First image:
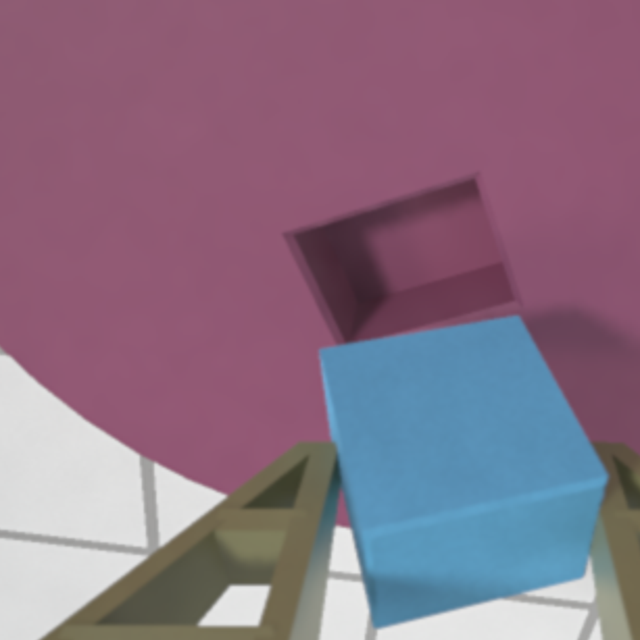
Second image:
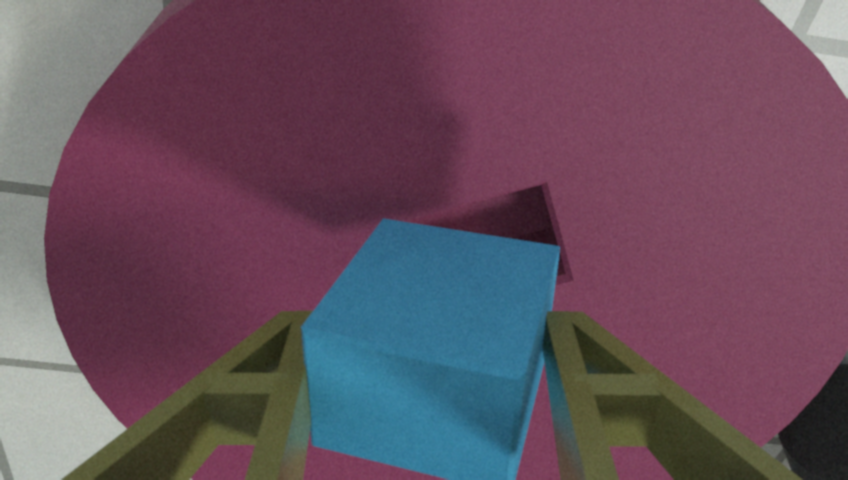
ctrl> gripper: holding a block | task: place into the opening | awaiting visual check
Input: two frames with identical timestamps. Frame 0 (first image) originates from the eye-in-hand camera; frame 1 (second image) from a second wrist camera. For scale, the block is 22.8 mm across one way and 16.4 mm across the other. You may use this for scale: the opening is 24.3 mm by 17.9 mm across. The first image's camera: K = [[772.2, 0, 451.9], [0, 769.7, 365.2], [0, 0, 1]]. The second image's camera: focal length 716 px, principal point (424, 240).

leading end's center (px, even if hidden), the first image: (421, 381)
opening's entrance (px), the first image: (406, 271)
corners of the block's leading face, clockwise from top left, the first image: (324, 348), (511, 317), (504, 410), (336, 442)
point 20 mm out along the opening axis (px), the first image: (393, 356)
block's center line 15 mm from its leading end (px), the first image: (456, 476)
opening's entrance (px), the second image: (477, 255)
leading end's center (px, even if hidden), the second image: (467, 284)
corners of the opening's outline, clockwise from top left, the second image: (383, 231), (542, 188), (566, 277), (421, 313)
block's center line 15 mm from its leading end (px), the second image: (435, 353)
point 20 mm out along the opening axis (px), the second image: (486, 350)
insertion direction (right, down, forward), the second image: [0.00, -0.61, 0.79]
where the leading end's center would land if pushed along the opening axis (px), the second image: (462, 218)
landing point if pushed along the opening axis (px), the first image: (427, 318)
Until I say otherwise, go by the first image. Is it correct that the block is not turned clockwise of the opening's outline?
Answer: No
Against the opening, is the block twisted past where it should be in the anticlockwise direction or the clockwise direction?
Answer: clockwise
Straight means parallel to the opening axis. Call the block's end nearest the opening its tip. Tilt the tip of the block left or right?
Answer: Right
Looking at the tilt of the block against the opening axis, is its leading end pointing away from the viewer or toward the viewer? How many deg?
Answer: 6.0° toward
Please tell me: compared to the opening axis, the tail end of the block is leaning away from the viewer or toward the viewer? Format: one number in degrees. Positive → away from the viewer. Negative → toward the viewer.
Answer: 6.0
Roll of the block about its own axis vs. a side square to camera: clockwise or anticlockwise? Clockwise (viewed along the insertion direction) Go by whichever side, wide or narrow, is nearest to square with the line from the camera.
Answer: clockwise
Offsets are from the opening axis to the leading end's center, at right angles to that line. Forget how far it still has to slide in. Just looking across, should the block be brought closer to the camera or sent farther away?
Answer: closer
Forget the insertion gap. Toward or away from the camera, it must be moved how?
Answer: Toward the camera
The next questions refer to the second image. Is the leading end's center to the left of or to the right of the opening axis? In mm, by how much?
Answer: 1.8 mm left
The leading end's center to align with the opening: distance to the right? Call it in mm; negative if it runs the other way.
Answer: 1.8
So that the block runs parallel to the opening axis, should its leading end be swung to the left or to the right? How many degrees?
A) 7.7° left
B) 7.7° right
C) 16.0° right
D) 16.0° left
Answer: D
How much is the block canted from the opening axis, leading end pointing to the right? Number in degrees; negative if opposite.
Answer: 16.0
